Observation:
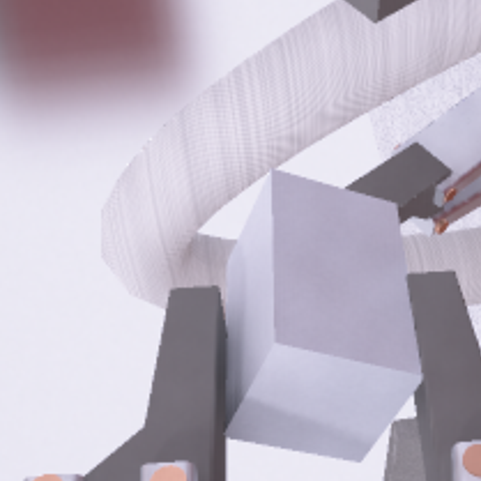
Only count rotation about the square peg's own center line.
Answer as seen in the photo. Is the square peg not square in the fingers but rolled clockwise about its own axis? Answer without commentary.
Yes
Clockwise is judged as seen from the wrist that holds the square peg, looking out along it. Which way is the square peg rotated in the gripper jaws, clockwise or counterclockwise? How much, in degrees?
Clockwise, 24°
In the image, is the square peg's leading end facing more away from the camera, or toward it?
Away
